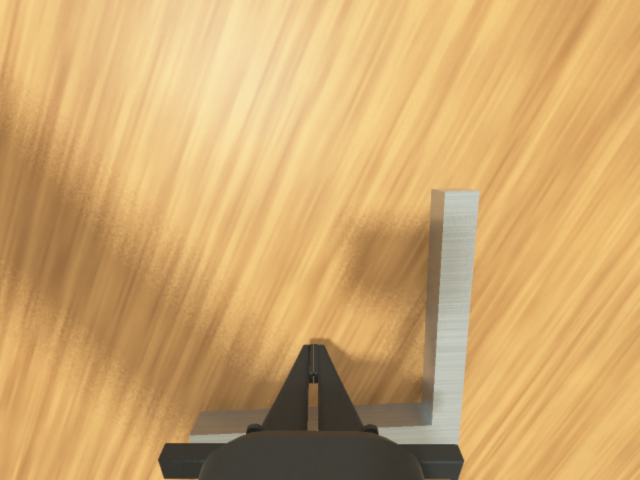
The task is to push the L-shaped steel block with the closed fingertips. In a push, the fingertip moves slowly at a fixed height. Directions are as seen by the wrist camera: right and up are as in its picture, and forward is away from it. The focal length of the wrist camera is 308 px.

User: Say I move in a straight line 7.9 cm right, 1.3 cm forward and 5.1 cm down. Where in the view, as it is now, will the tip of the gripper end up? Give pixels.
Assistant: [467, 438]

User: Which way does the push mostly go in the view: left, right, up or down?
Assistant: right

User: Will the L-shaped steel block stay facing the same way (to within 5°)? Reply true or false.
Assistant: true

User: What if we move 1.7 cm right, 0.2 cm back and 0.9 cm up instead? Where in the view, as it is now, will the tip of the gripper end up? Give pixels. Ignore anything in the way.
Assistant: [350, 330]
